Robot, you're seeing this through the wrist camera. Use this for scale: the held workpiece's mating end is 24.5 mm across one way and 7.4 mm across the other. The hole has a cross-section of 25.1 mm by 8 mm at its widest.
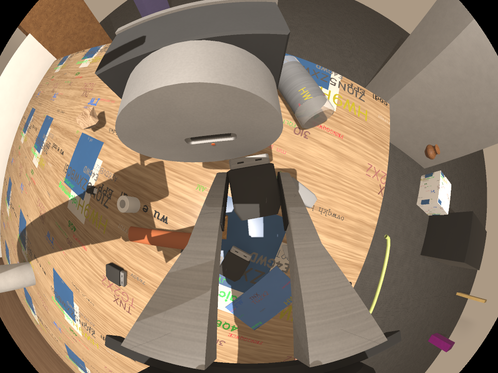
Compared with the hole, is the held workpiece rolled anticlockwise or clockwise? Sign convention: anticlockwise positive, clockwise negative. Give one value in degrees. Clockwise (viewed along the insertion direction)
0.0
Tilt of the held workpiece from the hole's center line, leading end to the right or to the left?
Left
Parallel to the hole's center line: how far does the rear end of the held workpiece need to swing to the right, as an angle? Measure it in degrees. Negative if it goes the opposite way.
-5.8
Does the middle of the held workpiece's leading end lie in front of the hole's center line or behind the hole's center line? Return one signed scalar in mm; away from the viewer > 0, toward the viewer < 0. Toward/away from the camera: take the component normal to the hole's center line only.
+26.4
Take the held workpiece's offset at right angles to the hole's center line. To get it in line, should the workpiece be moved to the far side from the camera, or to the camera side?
To the camera side, 26.4 mm.
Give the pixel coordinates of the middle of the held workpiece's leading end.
(248, 157)
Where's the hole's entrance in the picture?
(210, 138)
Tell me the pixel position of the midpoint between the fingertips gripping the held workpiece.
(253, 175)
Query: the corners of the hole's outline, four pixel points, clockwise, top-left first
(182, 138), (236, 132), (237, 139), (188, 144)
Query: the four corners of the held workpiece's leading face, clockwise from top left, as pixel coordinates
(228, 159), (268, 152), (267, 156), (229, 162)
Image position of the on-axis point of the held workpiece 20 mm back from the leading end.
(254, 189)
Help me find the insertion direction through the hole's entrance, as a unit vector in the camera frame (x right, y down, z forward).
[-0.07, -0.99, 0.14]
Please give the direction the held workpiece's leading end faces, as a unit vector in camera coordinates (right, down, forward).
[-0.17, -0.98, 0.12]
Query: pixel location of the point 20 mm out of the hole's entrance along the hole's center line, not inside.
(211, 180)
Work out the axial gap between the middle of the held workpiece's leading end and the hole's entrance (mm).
2.4
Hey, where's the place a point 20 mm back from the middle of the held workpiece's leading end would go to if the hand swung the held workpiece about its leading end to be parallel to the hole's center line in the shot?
(251, 189)
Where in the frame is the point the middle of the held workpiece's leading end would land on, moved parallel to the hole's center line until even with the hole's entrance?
(248, 154)
